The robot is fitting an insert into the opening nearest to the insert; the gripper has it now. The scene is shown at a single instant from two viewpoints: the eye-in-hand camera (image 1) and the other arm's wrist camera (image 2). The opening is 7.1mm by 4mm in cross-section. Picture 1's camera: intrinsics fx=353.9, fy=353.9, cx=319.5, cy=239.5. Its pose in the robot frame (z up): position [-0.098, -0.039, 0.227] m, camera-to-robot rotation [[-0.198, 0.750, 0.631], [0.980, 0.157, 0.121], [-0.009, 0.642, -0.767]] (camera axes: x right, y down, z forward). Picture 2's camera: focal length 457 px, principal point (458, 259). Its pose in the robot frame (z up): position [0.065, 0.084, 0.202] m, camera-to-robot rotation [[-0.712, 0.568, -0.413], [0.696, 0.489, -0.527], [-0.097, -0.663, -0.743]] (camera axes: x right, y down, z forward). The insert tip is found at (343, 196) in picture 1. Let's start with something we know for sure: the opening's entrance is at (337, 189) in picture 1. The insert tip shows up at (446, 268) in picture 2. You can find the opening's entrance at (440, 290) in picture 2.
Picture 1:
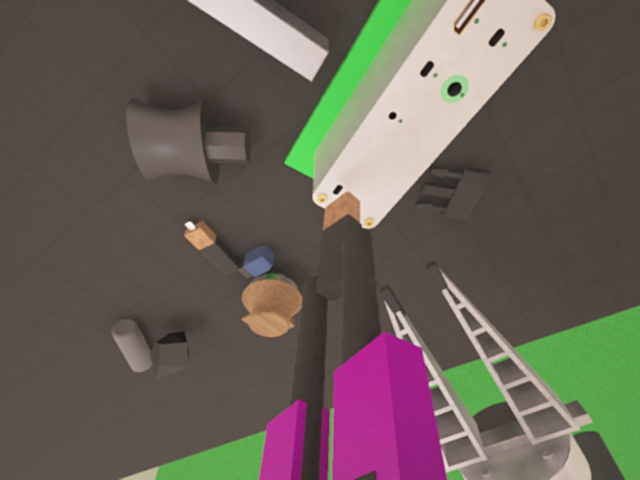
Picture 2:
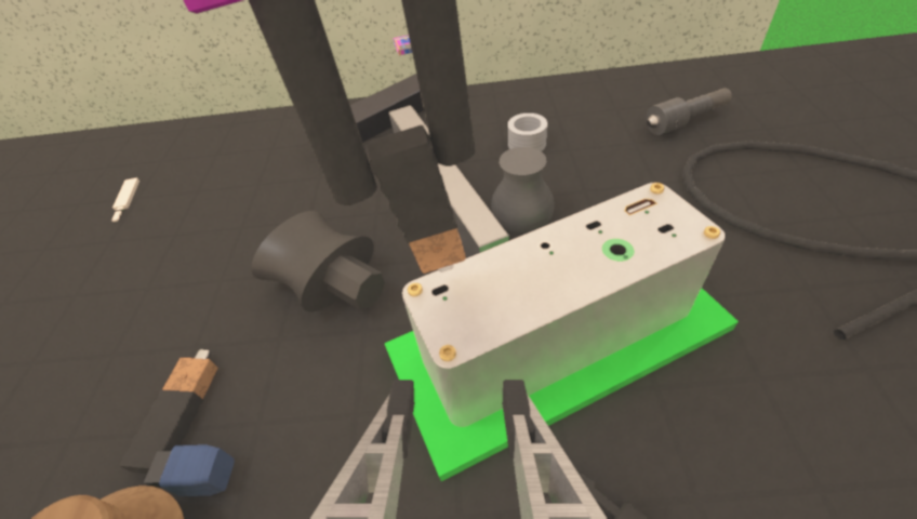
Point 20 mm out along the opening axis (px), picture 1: (338, 210)
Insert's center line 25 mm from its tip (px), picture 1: (341, 230)
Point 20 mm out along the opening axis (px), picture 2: (433, 256)
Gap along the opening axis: 11.6 mm
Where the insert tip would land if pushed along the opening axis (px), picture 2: (449, 286)
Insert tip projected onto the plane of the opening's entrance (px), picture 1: (342, 184)
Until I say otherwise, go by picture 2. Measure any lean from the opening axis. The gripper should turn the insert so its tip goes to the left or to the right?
So the tip goes to the left.
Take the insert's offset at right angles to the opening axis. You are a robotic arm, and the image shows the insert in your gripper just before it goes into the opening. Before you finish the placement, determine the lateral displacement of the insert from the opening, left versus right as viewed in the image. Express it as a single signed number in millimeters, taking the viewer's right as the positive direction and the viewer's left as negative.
+4.0 mm
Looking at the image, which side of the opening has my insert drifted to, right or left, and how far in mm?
Right, 4.0 mm
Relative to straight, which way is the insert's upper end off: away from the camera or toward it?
Its upper end is off toward the camera.
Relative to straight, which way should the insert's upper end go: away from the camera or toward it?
Its upper end should go away from the camera.
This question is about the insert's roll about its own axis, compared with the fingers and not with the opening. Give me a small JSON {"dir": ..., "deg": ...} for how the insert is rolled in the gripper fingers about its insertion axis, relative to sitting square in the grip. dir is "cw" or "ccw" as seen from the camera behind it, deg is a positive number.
{"dir": "cw", "deg": 14}
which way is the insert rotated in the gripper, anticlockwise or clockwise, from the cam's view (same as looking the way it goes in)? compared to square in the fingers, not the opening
clockwise
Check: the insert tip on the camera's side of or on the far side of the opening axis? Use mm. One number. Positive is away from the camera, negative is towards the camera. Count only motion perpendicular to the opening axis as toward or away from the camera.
0.7
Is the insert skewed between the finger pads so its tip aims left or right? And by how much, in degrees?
6 degrees right
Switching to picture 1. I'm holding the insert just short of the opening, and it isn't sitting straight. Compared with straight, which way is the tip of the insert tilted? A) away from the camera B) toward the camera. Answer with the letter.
B
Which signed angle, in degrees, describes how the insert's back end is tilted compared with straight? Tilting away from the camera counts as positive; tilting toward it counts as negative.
+6°
